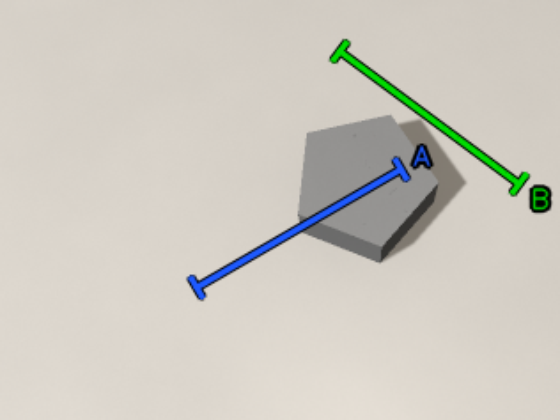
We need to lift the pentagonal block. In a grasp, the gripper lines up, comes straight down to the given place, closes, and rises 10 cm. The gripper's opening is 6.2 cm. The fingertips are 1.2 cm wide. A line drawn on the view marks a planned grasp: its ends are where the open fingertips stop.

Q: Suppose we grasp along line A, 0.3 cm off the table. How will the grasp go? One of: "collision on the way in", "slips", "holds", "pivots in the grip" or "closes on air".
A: collision on the way in
